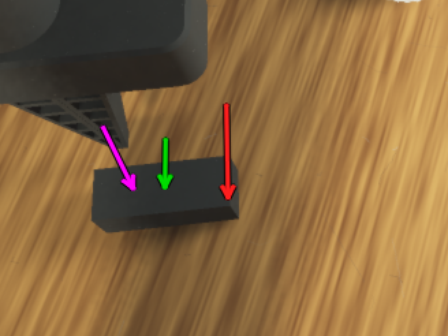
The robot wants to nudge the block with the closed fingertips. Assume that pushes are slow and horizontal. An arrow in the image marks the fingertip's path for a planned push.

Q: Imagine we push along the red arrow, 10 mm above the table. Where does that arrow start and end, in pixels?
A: From (226, 105) to (228, 197)

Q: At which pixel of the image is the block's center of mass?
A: (167, 194)

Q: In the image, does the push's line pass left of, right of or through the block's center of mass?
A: Right of it

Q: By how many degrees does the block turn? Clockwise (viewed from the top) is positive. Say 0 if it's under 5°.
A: 29
